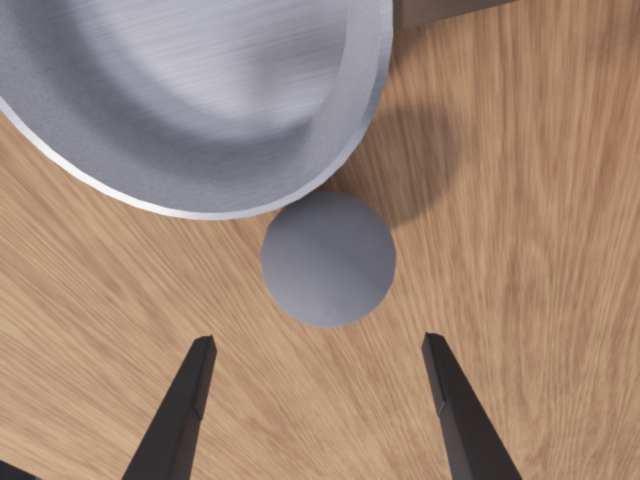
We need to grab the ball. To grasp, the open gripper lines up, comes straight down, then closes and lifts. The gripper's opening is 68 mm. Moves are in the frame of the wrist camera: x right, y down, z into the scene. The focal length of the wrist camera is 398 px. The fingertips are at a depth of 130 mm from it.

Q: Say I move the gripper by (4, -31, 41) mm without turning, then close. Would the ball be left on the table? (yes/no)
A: no

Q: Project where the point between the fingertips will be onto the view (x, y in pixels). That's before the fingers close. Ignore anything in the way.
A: (329, 245)
